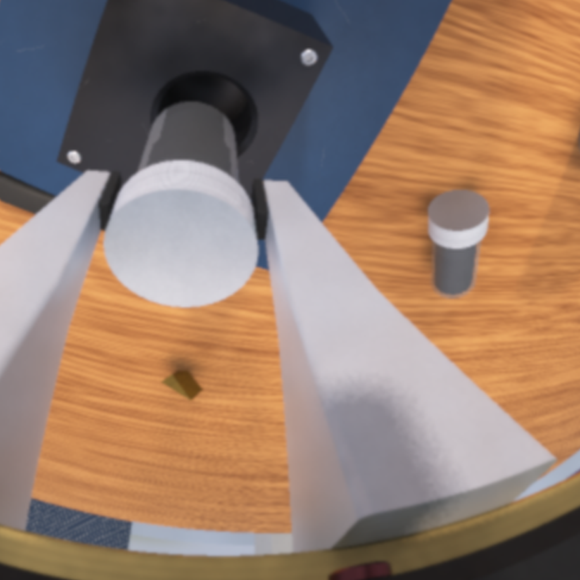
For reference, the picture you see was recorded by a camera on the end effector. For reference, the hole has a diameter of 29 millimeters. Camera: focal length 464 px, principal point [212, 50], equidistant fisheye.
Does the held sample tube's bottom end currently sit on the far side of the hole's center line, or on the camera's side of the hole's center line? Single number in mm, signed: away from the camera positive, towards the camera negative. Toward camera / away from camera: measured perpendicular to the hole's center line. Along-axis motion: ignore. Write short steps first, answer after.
Tip at [192, 140], hole at [204, 121]
Gap along the axis ≈ 4.9 mm
Pushed straight in, it lands at [193, 132]
Its miss has a component of 12.2 px away from the camera
Scale that way ≈ 2.88 px/mm
Offset = 12.2 / 2.88 = 4.2 mm
Final answer: 4.2
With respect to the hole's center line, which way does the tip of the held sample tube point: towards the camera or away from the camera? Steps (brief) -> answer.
If it were straight, the held sample tube would be seen about 30° from end-on
It's seen about 25° from end-on
Its rear end leans 30 - 25 = 5° towards the camera, so its tip points away from the camera
Final answer: Away
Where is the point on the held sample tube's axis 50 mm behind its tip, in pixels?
[181, 243]
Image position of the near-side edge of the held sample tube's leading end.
[197, 105]
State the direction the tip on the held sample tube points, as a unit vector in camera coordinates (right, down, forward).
[0.01, -0.24, 0.97]
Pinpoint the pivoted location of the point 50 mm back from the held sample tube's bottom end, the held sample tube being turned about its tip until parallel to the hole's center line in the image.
[173, 257]
